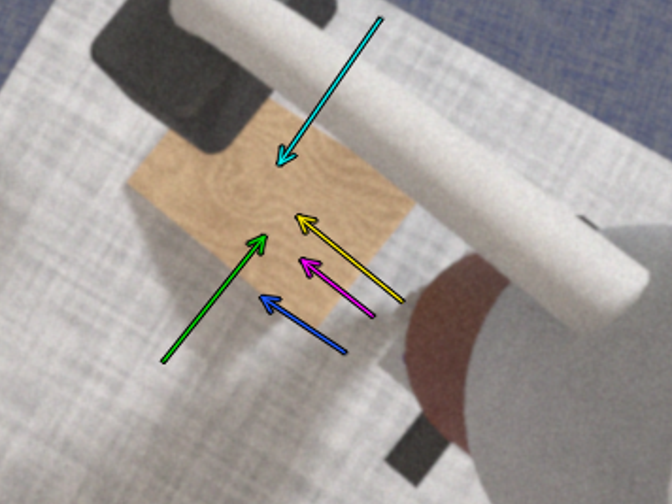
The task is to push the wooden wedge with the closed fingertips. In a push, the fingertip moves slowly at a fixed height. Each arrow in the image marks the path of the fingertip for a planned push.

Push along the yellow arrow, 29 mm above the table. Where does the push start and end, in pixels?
From (402, 301) to (298, 216)

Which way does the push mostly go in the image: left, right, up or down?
left

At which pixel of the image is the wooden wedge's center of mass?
(284, 209)

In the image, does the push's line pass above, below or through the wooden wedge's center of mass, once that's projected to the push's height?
Through it

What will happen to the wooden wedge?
It slides along with almost no turn.
